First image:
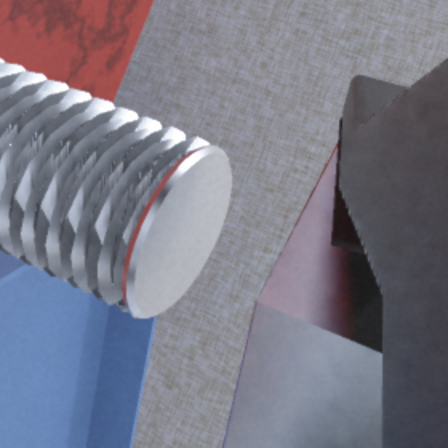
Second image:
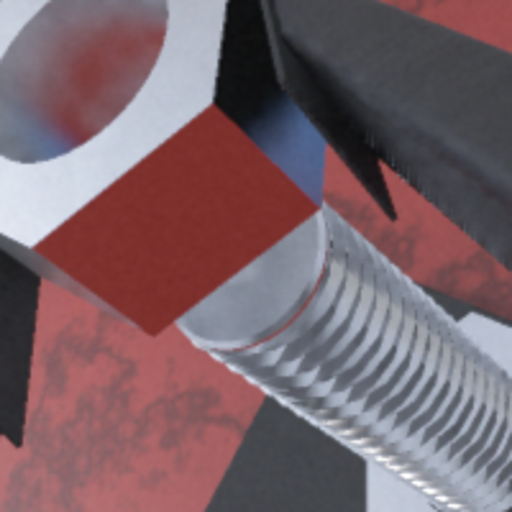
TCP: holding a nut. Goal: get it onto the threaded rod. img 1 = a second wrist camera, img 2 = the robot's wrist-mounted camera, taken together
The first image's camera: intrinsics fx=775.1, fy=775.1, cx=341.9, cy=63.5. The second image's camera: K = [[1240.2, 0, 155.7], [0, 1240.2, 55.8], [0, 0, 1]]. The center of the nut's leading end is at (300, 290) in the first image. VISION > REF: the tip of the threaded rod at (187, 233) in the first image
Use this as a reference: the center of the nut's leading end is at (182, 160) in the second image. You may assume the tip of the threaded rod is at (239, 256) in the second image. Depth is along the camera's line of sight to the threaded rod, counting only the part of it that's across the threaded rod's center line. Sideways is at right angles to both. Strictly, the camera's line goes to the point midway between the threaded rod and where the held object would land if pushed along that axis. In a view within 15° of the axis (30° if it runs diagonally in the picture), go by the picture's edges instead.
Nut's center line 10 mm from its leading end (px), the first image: (374, 320)
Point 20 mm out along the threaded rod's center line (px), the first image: (328, 295)
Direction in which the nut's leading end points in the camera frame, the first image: [-0.92, -0.31, 0.23]
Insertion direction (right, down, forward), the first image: [-0.90, -0.31, 0.29]
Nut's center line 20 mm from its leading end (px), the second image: (75, 64)
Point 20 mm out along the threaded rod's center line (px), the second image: (145, 182)
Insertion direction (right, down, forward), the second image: [0.57, 0.52, 0.64]
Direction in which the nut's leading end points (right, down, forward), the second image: [0.58, 0.56, 0.59]
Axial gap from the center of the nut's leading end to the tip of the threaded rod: 15.4 mm
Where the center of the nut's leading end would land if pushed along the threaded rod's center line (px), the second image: (251, 218)
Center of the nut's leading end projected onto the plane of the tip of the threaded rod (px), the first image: (197, 244)
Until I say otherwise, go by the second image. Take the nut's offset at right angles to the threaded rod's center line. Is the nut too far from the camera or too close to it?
Too far from the camera, by 2.3 mm.
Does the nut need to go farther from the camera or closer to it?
Closer to the camera, by 2.3 mm.
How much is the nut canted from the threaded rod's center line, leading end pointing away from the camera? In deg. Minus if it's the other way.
-3.4
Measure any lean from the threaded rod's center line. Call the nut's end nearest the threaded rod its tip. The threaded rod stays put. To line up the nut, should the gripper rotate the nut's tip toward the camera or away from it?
Rotate the tip 3.4° away from the camera.
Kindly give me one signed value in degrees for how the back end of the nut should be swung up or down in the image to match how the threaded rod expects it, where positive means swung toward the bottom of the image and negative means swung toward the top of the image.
+1.7°
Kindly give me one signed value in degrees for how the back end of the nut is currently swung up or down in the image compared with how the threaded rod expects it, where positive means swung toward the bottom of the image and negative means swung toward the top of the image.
-1.7°
